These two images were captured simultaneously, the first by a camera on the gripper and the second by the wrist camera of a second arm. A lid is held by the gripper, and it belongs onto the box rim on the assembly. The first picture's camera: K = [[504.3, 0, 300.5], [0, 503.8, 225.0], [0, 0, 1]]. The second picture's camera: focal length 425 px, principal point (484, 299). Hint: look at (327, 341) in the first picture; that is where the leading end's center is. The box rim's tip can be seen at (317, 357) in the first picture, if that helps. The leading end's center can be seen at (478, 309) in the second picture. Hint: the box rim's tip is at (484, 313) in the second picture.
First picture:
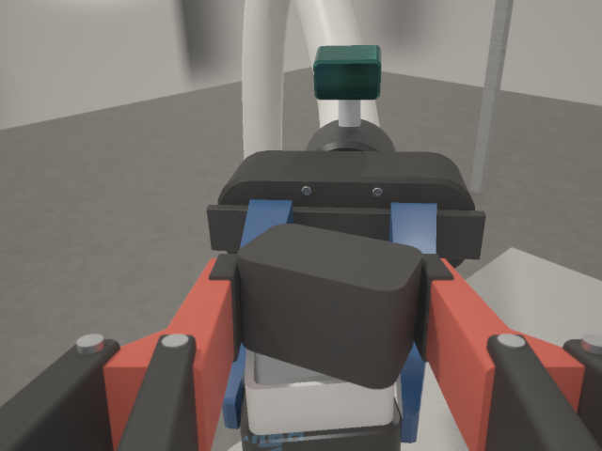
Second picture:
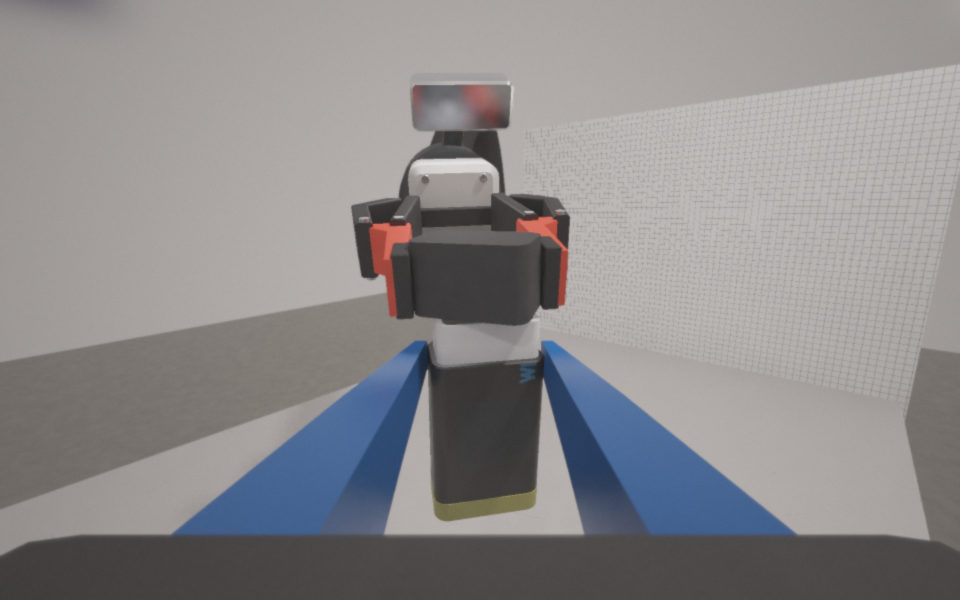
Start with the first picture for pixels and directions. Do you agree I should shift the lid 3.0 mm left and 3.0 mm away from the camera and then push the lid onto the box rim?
No. That move goes the wrong way. Swing the lid's back end 2.5 degrees left, pivoting on its leading end. Twist it 30.3 degrees counterclockwise, as seen from its back end. Move the lid 3.0 mm left and 3.0 mm towards the camera. Then slide it straight on.

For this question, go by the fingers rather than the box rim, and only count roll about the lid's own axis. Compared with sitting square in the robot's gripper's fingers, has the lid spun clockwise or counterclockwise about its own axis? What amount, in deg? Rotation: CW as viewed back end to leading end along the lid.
Clockwise, 26.2 degrees
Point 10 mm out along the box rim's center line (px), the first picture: (316, 326)
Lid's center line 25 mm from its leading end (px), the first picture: (329, 260)
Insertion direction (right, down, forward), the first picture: [0.04, 0.93, 0.38]
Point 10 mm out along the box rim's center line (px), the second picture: (485, 289)
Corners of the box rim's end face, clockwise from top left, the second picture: (431, 307), (525, 302), (542, 320), (436, 327)
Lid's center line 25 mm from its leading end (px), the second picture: (475, 243)
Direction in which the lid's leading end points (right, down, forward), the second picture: [0.03, 0.95, 0.31]
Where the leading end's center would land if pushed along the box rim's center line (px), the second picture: (477, 316)
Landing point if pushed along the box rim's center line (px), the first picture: (327, 350)

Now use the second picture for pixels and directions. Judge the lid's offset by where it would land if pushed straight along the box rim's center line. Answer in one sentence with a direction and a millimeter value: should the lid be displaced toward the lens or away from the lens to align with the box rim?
It should be displaced 3.3 mm away from the lens.

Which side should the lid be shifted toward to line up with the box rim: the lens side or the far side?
the far side
